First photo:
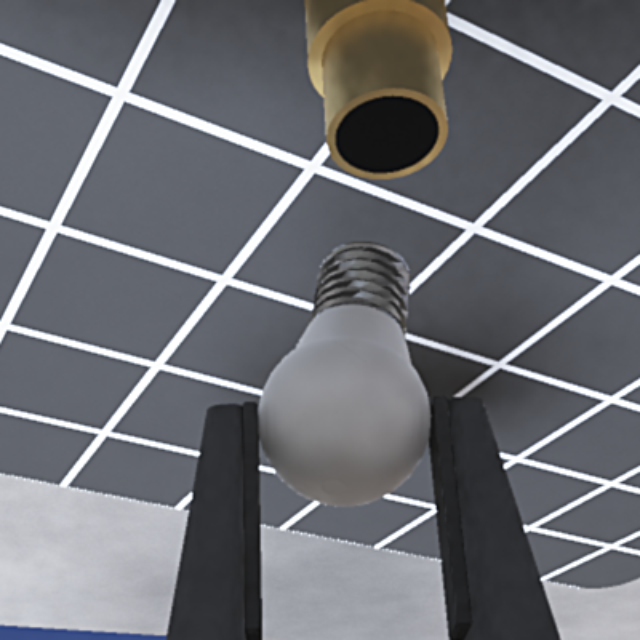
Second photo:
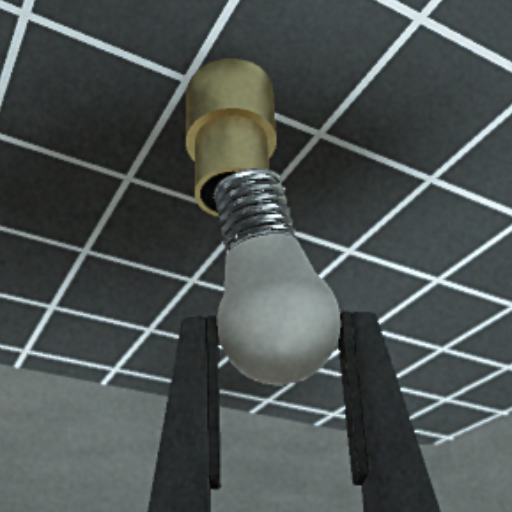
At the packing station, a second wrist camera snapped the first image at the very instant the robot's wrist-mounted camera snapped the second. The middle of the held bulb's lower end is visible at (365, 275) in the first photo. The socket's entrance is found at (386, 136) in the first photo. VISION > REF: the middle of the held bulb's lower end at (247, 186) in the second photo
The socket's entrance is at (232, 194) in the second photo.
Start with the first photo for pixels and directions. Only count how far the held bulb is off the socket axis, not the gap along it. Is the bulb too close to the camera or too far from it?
Too far
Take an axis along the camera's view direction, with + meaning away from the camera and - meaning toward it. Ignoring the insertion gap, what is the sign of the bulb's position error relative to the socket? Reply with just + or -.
+
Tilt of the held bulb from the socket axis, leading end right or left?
Right
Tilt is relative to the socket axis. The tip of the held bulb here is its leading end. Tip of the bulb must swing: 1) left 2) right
1
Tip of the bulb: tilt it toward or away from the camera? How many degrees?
Toward, 12°
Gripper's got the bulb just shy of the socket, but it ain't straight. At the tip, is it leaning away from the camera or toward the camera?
Away
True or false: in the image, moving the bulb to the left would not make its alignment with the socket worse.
False
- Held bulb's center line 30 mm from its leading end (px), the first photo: (342, 427)
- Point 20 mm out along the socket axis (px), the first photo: (397, 250)
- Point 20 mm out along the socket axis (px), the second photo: (234, 269)
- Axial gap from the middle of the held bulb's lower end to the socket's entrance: 0.012 m
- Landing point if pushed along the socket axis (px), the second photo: (245, 141)
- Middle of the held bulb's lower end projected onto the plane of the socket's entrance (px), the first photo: (360, 214)
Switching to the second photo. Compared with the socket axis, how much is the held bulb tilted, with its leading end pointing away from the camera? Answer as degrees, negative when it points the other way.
-11
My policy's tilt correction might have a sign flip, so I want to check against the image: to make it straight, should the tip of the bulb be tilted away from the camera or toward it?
The tip should be tilted away from the camera.
